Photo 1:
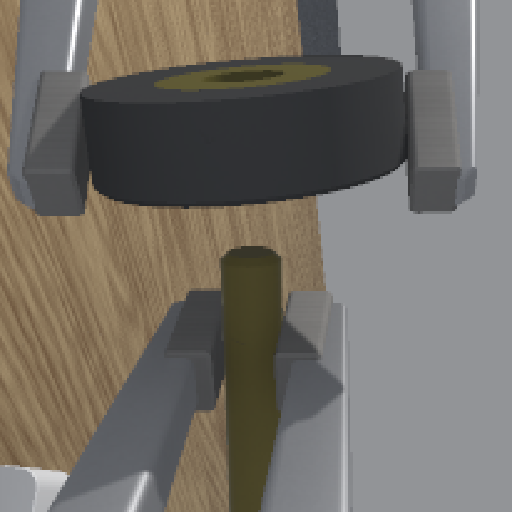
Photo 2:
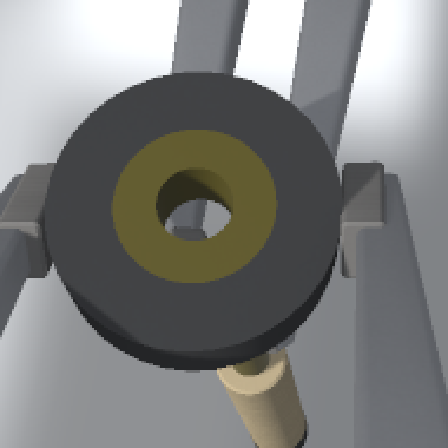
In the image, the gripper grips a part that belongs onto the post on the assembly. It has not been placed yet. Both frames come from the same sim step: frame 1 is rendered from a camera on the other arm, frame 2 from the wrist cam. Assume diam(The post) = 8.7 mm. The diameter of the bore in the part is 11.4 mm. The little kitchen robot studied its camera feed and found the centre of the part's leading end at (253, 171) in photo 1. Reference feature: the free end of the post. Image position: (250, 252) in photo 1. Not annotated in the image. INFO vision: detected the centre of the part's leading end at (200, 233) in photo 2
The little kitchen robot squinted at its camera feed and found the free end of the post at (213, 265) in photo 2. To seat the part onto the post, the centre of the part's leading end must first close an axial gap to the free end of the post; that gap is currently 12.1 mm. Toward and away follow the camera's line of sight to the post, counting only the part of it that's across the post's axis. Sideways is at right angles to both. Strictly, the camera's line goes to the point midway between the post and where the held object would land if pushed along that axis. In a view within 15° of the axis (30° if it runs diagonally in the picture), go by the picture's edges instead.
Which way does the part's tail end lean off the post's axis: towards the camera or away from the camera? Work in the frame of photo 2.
Towards
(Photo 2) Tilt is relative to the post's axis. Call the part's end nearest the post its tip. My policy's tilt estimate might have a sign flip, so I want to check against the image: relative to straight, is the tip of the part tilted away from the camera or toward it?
The tip is tilted away from the camera.
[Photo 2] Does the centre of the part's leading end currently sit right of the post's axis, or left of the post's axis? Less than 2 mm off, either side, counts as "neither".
neither
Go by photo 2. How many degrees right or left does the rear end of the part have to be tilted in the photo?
4° left.
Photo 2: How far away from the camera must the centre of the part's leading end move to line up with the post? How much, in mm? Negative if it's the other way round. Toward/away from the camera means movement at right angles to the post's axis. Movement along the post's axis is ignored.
-1.5
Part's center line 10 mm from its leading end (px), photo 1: (245, 99)
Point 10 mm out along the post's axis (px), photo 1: (248, 183)
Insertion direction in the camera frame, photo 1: [-0.01, 0.96, 0.27]
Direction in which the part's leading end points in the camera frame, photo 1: [0.07, 0.96, 0.26]
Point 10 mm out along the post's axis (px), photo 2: (205, 245)
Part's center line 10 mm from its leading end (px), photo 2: (196, 211)
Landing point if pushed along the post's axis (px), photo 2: (209, 257)
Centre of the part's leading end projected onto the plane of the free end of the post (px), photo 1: (255, 254)
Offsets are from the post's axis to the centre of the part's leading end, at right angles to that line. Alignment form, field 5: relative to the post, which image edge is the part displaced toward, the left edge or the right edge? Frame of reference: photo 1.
Right edge
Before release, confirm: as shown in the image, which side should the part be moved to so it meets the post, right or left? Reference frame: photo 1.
Left
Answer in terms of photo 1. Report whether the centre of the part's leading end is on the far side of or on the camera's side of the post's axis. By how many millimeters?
Camera's side, 1.4 mm
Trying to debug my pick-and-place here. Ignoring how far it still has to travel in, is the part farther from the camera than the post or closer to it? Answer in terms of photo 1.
Closer
